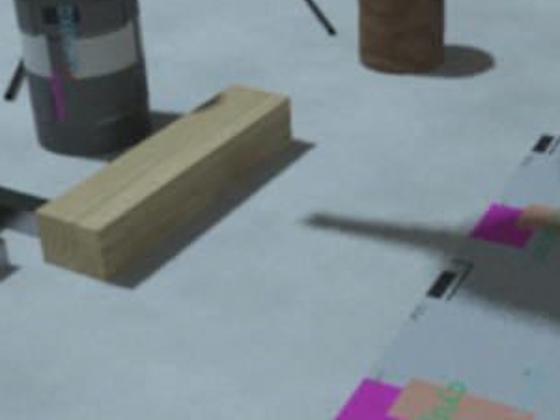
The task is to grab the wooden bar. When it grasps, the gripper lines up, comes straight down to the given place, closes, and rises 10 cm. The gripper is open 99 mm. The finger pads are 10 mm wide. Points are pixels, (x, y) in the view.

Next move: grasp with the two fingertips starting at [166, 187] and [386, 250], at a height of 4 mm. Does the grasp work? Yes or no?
No
